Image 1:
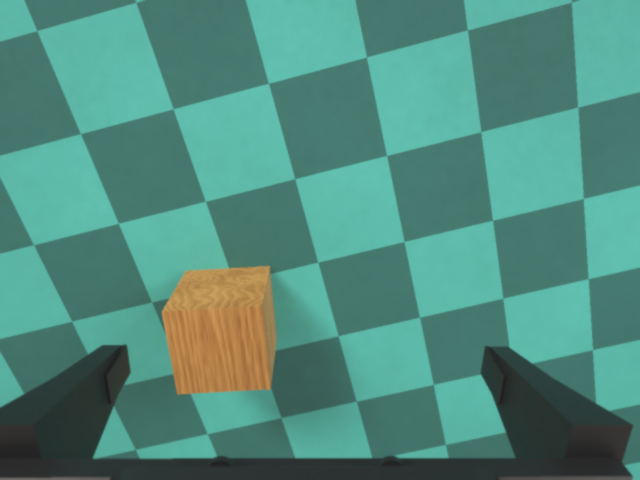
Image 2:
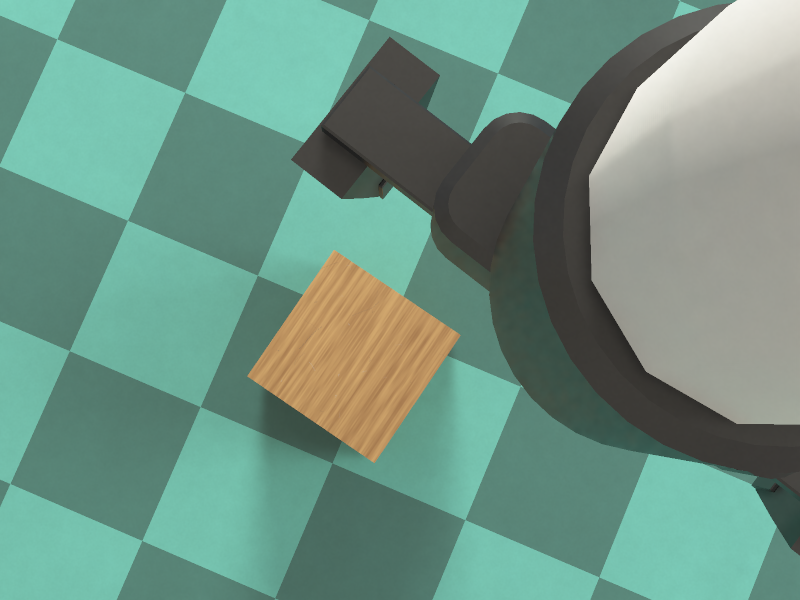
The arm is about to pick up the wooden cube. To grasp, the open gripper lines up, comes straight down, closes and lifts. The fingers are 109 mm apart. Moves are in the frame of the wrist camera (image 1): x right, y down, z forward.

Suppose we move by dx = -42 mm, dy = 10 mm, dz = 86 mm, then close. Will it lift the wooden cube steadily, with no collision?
Yes

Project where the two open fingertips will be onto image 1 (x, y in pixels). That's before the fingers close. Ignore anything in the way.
(111, 335) and (336, 336)

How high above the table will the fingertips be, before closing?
26 mm
